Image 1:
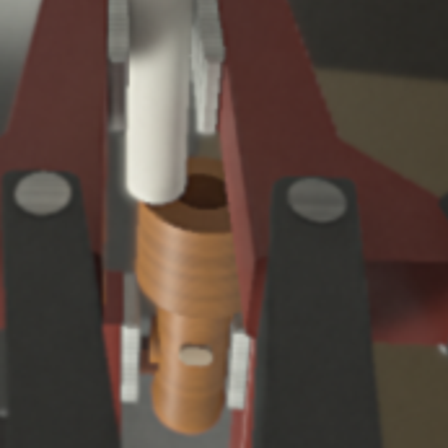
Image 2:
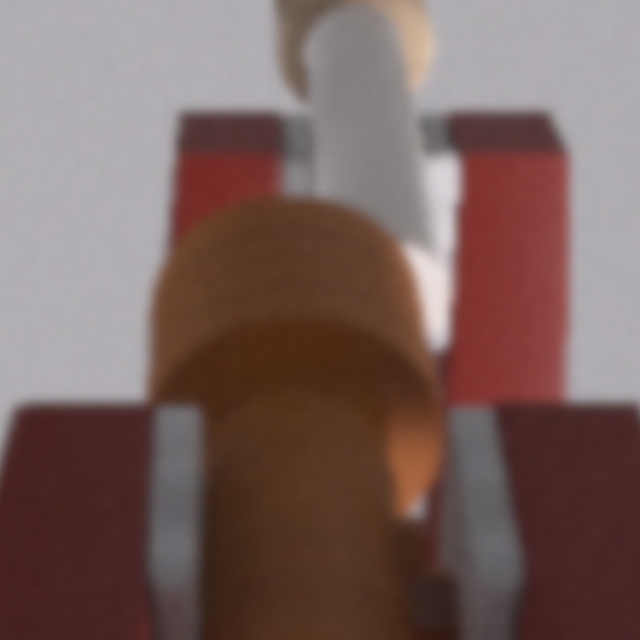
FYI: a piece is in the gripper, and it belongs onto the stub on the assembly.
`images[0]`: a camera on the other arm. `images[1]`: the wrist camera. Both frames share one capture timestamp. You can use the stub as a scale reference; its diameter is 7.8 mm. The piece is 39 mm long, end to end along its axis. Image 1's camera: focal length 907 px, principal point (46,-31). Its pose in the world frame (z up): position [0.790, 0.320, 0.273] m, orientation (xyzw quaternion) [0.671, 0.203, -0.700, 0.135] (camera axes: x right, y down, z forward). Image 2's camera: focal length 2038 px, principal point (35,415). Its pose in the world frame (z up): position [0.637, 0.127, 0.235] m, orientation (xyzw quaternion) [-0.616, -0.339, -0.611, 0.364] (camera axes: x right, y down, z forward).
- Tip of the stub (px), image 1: (155,183)
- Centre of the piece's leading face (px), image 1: (203,191)
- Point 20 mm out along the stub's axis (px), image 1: (152,291)
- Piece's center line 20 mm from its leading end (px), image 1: (194,308)
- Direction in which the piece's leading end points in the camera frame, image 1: [-0.01, -0.92, -0.39]
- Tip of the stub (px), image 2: (386,299)
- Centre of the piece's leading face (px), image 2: (284,310)
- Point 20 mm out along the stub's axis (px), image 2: (409,468)
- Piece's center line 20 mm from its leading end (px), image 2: (297,506)
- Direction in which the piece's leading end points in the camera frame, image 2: [0.07, -0.57, 0.82]
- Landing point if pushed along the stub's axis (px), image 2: (284,304)
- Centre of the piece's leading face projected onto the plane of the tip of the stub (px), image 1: (203,186)
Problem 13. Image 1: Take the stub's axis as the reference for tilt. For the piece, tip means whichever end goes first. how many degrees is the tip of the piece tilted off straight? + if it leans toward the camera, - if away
-5°
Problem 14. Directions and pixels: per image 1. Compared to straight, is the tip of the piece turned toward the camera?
No
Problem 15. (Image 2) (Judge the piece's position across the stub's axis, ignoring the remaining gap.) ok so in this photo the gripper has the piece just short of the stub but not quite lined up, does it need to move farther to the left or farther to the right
farther to the right
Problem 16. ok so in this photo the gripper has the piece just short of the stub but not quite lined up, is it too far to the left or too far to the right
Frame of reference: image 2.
too far to the left
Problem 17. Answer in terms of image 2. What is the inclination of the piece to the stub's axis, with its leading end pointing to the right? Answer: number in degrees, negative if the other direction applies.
-1
